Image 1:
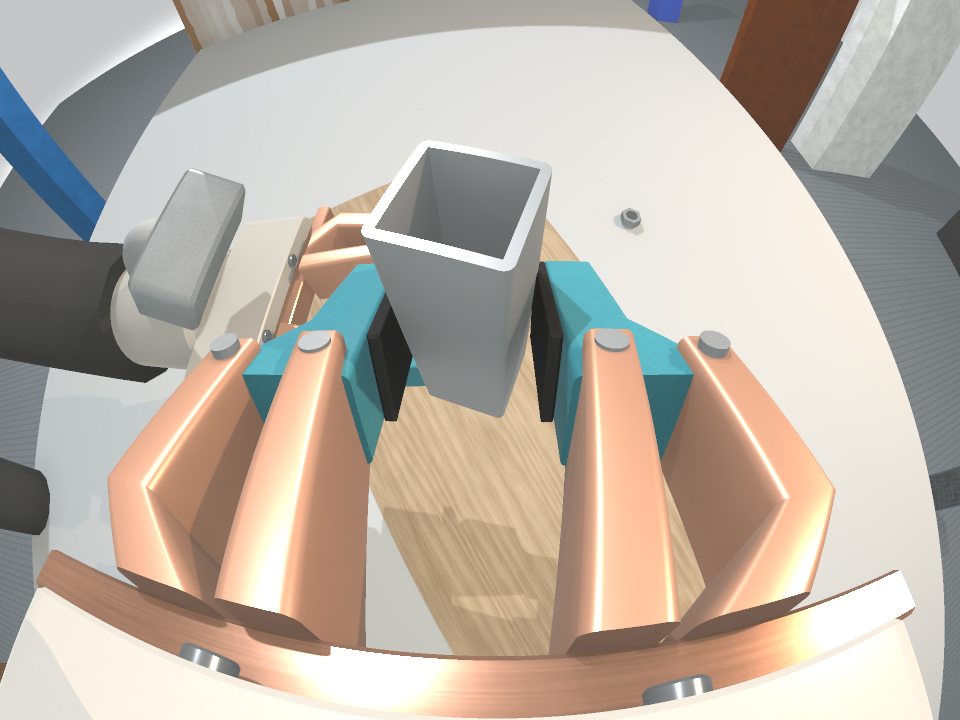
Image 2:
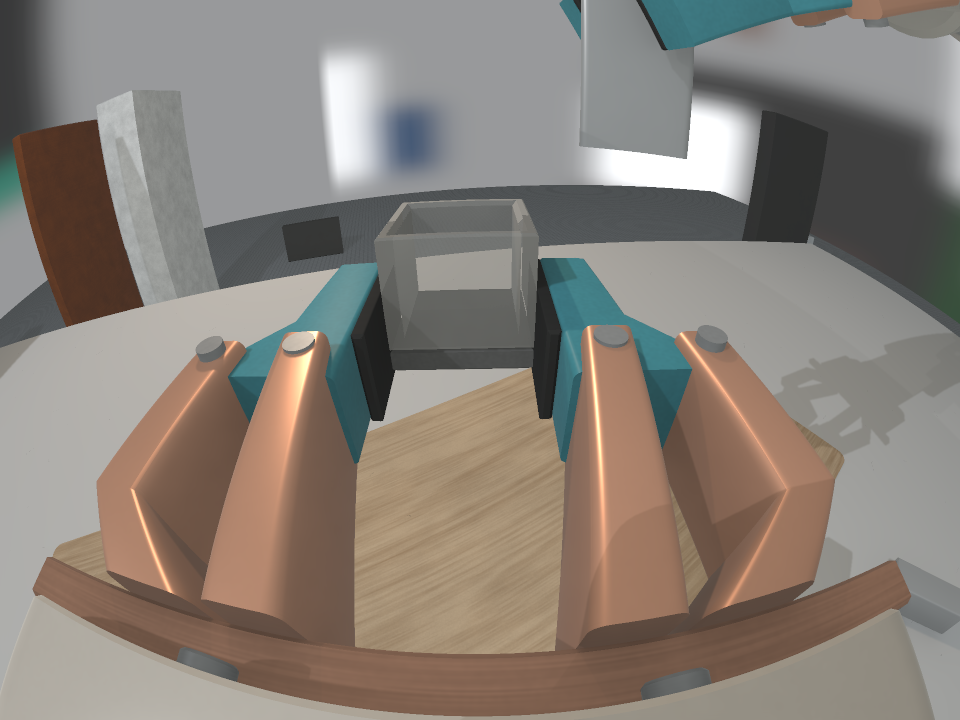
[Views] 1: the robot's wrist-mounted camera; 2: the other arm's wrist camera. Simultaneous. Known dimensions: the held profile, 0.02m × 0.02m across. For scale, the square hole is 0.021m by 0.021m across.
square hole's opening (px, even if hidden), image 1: (464, 285)
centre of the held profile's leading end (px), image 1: (477, 371)
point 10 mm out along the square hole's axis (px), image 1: (462, 267)
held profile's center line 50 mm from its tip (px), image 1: (465, 245)
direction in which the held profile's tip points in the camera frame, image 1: [0.03, 0.40, 0.92]
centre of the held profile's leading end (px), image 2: (630, 147)
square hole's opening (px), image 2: (459, 214)
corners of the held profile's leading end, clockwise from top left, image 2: (581, 139), (670, 149), (688, 159), (578, 146)
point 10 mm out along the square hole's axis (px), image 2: (456, 161)
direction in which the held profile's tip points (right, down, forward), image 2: [0.02, 0.83, 0.56]
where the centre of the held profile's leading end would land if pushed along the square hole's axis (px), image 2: (625, 207)
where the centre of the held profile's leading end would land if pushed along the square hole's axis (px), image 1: (479, 387)
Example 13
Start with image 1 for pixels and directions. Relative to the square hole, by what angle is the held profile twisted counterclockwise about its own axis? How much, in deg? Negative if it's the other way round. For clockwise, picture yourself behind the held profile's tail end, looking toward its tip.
-14.7
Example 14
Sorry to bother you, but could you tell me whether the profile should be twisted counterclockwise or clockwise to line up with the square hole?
Counterclockwise
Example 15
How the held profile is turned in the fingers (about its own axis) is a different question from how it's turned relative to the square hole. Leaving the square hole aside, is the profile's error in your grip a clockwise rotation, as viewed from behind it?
Yes
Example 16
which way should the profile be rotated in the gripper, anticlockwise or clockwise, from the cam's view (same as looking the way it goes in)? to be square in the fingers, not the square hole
anticlockwise
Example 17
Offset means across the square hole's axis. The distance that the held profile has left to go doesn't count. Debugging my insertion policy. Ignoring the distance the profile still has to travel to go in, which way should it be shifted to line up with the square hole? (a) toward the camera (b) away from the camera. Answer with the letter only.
b
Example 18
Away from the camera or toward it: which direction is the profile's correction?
Away from the camera.
